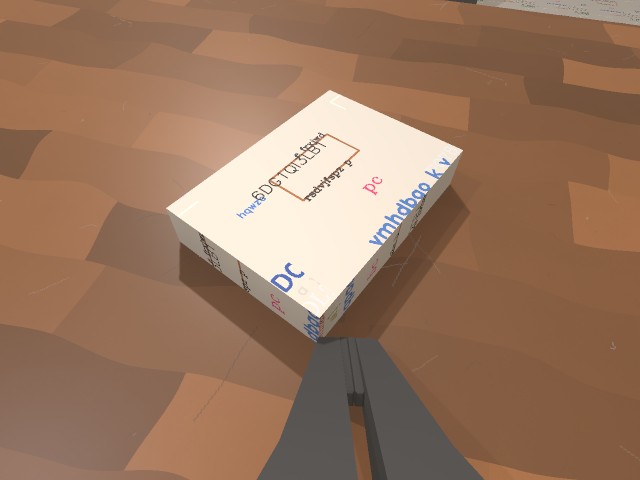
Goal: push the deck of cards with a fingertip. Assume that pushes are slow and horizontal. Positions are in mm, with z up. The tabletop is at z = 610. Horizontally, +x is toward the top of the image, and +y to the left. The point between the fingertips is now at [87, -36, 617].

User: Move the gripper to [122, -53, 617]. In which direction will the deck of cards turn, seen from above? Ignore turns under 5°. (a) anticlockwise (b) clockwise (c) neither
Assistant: c

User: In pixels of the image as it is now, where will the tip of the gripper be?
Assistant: [391, 252]

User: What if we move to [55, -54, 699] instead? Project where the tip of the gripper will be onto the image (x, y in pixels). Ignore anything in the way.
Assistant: [603, 312]

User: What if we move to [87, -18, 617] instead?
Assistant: [290, 342]
